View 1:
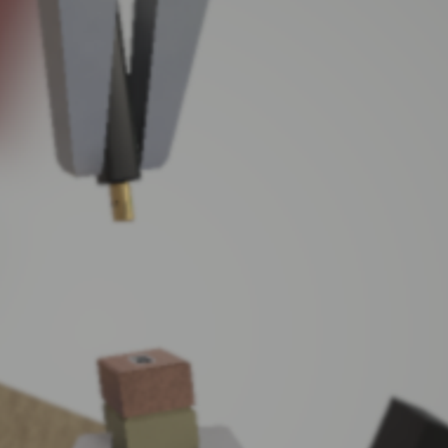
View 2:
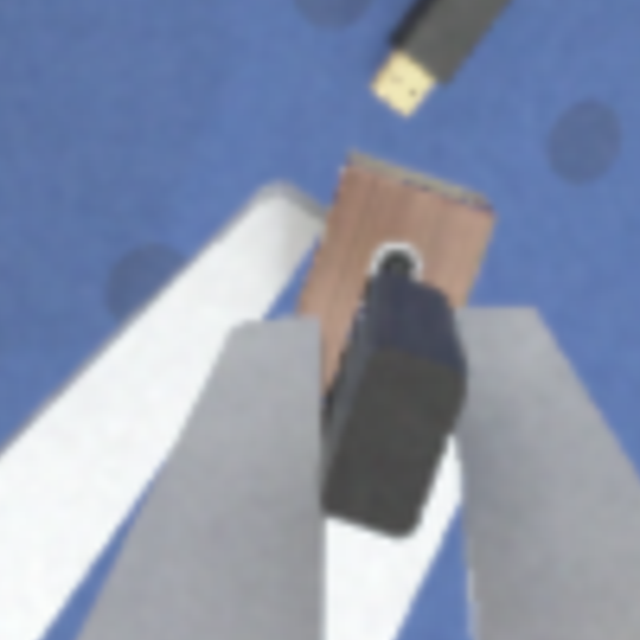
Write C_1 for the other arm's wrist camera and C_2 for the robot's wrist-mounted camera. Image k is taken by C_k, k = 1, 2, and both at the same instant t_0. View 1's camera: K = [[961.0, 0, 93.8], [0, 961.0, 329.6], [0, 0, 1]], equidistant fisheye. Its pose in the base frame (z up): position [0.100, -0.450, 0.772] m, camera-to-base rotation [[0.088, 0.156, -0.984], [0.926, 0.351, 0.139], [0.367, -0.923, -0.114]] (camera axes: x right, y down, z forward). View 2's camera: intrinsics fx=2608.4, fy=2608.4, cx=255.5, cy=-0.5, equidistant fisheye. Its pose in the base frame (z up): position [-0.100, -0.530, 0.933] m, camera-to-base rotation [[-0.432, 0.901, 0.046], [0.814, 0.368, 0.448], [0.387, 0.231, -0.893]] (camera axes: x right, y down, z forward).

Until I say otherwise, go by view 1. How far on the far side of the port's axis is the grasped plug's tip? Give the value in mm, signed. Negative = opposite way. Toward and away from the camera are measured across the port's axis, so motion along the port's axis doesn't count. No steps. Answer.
0
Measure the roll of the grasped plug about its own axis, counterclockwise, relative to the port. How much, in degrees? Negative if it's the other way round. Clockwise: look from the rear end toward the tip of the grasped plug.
0
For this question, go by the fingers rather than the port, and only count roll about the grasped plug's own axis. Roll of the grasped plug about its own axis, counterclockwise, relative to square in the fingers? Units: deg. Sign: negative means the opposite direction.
-22
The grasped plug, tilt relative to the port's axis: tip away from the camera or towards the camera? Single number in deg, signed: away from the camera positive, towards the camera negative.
0
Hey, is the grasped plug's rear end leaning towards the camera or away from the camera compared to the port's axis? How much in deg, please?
0°
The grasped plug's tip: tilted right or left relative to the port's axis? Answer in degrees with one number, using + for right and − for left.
0
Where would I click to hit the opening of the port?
(141, 359)
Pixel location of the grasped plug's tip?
(123, 221)
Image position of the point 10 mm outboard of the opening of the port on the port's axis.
(134, 306)
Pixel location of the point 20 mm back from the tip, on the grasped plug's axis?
(109, 111)
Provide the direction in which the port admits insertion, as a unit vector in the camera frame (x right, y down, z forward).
[0.13, 0.98, 0.14]
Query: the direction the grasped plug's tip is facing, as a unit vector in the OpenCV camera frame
[0.13, 0.98, 0.14]
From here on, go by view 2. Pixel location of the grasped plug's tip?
(387, 339)
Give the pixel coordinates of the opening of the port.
(385, 298)
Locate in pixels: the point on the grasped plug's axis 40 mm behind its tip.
(392, 427)
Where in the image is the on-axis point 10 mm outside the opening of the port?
(386, 312)
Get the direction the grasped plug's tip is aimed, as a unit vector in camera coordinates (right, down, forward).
[0.04, 0.00, 1.00]
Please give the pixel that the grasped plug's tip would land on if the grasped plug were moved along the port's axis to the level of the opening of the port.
(384, 298)
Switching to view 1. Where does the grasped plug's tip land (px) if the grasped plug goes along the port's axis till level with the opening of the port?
(141, 359)
